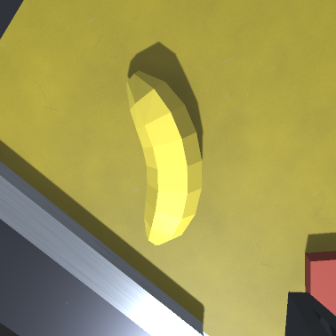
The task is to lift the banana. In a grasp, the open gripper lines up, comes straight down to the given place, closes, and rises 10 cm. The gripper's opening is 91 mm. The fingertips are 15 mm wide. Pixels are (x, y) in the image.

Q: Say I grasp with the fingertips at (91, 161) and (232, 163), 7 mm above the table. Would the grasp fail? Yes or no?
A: No
